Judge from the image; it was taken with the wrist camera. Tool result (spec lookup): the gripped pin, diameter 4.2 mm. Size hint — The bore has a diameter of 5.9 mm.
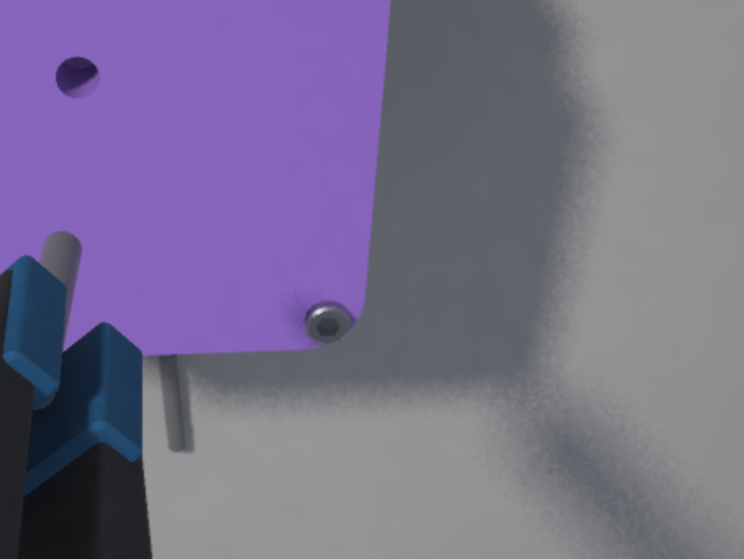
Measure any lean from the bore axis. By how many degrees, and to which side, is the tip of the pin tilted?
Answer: 4° to the right
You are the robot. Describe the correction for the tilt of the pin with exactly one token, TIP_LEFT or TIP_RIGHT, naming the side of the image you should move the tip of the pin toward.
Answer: TIP_LEFT
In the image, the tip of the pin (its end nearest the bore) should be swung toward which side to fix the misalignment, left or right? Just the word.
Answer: left
